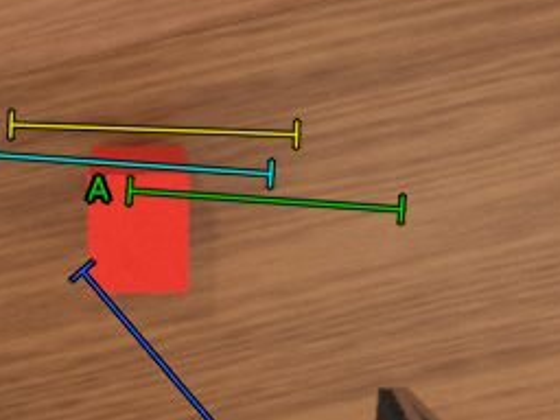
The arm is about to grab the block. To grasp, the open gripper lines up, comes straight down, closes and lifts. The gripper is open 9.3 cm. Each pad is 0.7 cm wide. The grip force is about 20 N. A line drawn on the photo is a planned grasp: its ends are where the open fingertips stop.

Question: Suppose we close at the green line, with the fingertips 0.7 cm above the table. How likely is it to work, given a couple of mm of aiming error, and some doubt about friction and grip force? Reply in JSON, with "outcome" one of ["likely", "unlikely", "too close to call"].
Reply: {"outcome": "unlikely"}
